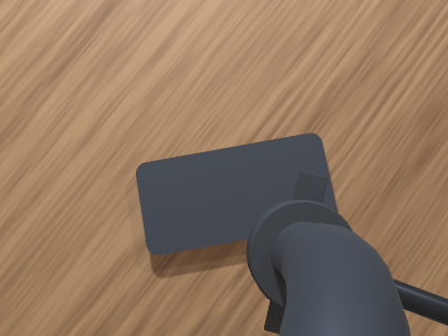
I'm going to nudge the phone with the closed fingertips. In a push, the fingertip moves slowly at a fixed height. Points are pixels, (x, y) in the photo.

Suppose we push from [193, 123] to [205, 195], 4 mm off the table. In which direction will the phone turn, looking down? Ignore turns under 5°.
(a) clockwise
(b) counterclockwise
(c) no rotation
b
